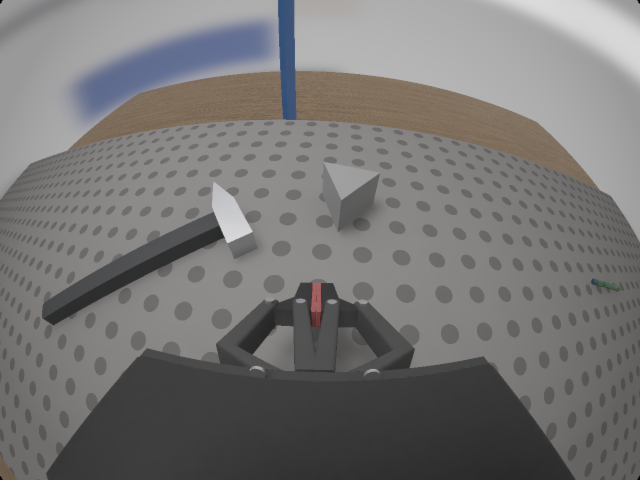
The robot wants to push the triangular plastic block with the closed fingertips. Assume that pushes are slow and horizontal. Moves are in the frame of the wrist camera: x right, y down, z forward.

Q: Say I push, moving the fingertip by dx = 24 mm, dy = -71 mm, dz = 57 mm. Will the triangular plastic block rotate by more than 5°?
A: No

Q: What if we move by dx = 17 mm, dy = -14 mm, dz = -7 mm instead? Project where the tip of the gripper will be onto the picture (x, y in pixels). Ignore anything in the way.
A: (346, 267)

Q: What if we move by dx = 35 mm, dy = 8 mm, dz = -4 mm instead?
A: (375, 302)

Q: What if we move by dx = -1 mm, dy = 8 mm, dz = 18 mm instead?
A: (315, 295)

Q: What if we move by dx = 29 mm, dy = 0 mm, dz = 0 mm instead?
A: (365, 289)

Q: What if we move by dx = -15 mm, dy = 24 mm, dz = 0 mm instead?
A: (293, 327)

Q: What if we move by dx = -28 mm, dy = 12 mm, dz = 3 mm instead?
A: (271, 306)
